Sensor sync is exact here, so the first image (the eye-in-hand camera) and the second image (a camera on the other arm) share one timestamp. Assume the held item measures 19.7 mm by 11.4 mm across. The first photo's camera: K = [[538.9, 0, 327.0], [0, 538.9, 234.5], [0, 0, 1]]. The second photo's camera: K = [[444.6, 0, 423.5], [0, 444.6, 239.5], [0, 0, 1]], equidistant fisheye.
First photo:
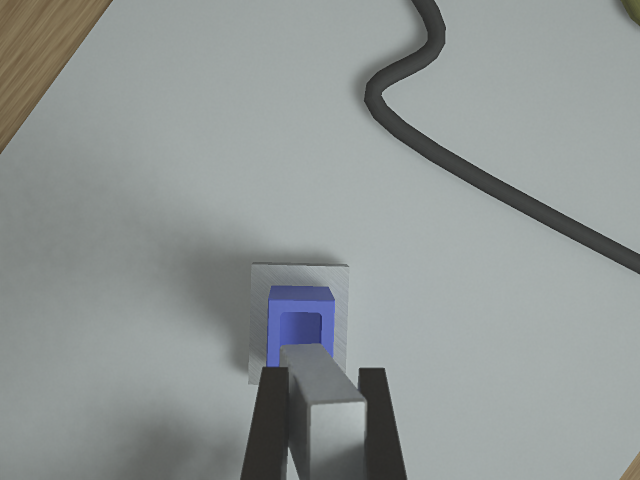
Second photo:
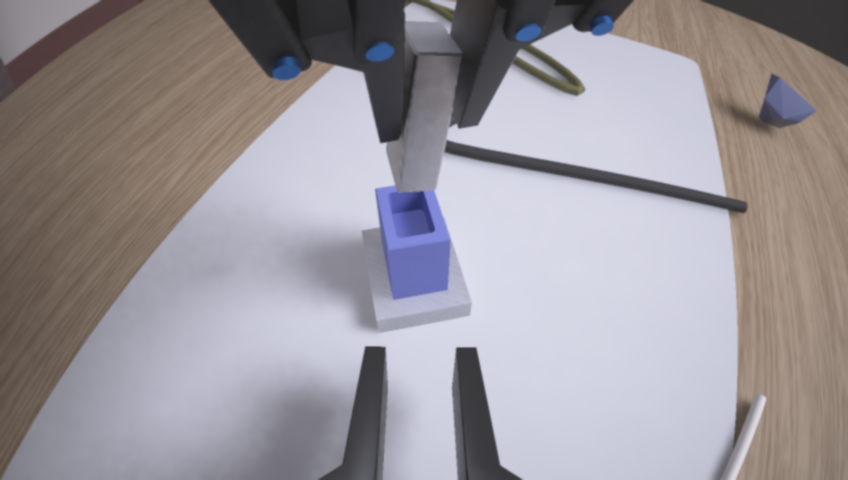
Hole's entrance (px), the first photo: (300, 346)
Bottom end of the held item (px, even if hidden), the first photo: (300, 380)
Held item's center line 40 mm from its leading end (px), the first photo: (334, 447)
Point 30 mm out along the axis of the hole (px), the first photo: (302, 377)
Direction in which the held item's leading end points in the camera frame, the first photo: [-0.21, -0.05, 0.98]
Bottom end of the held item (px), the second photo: (409, 169)
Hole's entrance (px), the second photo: (410, 211)
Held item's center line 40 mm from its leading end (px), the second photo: (429, 43)
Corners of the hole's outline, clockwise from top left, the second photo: (386, 193), (422, 187), (436, 232), (397, 238)
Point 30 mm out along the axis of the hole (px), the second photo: (407, 139)
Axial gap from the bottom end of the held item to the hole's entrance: 22 mm
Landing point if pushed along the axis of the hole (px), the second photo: (412, 219)
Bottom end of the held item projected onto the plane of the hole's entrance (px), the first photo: (299, 358)

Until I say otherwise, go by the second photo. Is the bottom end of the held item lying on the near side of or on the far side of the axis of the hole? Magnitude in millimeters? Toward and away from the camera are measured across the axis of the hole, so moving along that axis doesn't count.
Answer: Near side, 4 mm

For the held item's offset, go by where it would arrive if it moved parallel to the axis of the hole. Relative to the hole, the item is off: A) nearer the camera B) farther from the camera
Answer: A

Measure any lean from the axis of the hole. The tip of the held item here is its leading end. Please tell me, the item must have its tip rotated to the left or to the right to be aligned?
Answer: To the right.

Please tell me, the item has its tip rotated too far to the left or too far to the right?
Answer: Too far to the left.

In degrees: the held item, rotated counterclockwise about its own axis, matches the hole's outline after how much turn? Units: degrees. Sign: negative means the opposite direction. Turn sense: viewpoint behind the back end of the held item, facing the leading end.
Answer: -1

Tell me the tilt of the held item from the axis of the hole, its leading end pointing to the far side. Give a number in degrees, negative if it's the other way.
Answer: -1
